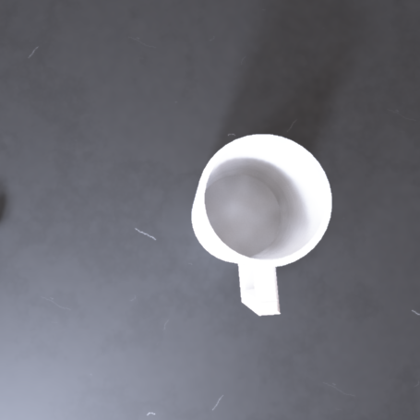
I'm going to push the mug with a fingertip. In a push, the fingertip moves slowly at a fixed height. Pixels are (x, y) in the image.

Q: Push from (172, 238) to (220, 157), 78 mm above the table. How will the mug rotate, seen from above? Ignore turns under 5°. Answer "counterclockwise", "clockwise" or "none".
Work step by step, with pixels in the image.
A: In the image, it goes mostly up.
The center of mass is at (247, 219). Projected to the push's height, it's at (261, 212).
The push's line passes left of the center of mass.
Pushing up, left of the center of mass, turns it clockwise.
Answer: clockwise
